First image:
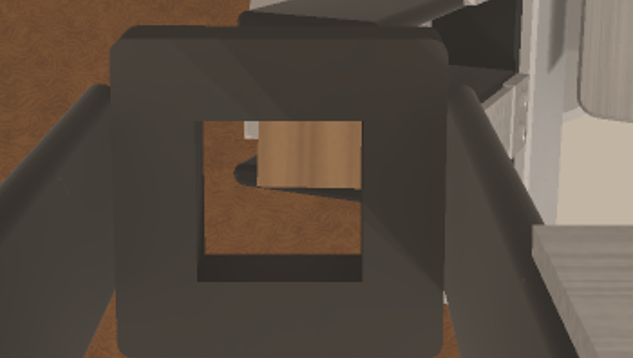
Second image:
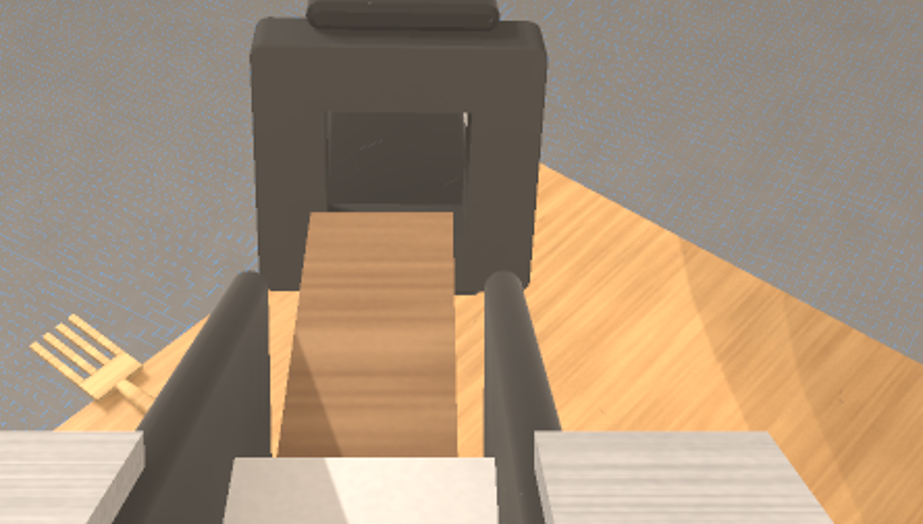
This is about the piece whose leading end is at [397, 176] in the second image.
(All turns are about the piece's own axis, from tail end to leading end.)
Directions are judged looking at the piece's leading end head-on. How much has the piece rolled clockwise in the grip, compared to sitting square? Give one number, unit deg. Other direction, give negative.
0

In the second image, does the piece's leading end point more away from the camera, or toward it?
toward
